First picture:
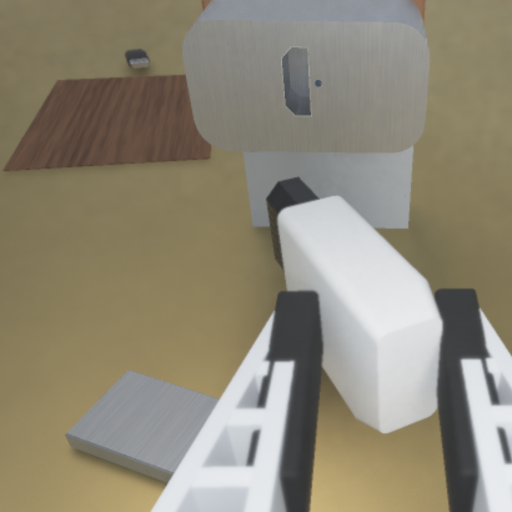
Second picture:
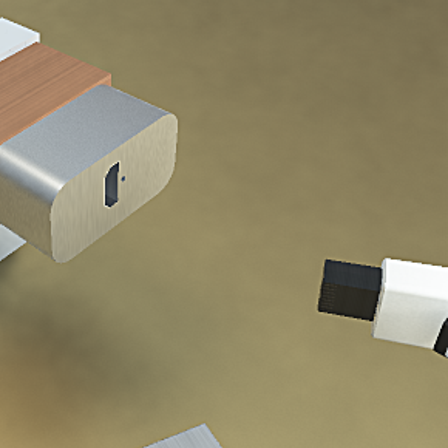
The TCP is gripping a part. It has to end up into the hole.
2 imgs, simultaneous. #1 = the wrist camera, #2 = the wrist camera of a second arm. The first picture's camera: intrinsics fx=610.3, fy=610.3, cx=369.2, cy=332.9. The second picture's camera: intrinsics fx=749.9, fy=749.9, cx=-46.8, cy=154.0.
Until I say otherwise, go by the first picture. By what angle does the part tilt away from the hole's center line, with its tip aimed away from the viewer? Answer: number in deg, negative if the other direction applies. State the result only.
11
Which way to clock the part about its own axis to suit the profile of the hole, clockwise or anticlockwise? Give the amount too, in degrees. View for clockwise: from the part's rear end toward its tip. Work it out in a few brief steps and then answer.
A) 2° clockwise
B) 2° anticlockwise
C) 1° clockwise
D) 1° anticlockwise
Across its tip, its midline runs from [270, 229] to [302, 220]
Matched to the hole, that would run from [270, 228] to [302, 221]
So it's rolled about 2° anticlockwise
Final answer: A
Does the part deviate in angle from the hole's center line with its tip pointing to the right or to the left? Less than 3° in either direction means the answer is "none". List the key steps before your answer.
Tip at [286, 224]
50 mm back along its center line: [404, 372]
If it were straight, that would be at [251, 410]
The difference has a component of 139.9 px to the right
At about 6.79 px/mm, that's 139.9 / 6.79 = 20.6 mm
Its rear end leans asin(20.6 / 50) = 24° that way, so its tip points to the left
Final answer: Left
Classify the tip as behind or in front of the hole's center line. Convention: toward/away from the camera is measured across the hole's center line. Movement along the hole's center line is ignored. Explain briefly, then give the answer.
The first picture: tip at [286, 224], hole at [296, 82]
The second picture: tip at [320, 288], hole at [111, 186]
Let g be the gap along the axis, d the offset away from the first picture's camera, and s the offset to the right in the first picture
s ≈ 5.1 mm
In the first picture it looks 26.7 mm out along the axis: 0.35 g + 0.94 d - 0.03 s = 26.7
In the second picture it looks 72.5 mm out along the axis: 0.87 g + 0.26 d + 0.42 s = 72.5
Solving: g = 81.4 mm, d = -1.7 mm
Final answer: In front
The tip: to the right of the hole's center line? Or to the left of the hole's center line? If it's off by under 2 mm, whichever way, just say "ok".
Right
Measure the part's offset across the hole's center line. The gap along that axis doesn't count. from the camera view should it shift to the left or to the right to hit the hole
to the left
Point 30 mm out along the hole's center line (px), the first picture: [286, 123]
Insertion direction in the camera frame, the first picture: [0.00, -0.67, 0.75]
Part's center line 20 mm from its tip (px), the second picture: [392, 301]
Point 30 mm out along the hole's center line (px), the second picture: [176, 222]
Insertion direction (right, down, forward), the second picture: [-0.64, -0.40, 0.66]
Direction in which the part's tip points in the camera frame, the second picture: [-0.90, -0.12, 0.42]
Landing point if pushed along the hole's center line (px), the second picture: [120, 179]
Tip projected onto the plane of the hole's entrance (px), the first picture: [313, 81]
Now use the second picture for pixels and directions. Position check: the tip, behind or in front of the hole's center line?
Behind
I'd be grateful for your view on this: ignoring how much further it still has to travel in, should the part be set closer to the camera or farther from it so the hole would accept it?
closer
